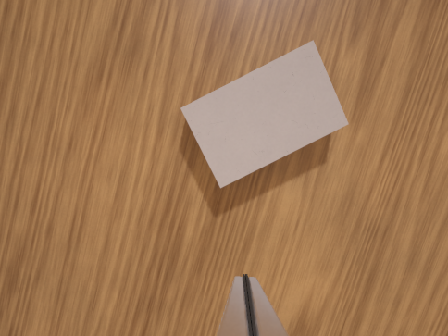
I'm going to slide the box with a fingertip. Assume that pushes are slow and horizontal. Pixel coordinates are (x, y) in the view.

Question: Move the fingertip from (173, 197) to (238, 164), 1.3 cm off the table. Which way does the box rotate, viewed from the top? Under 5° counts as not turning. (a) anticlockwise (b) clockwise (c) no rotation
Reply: a
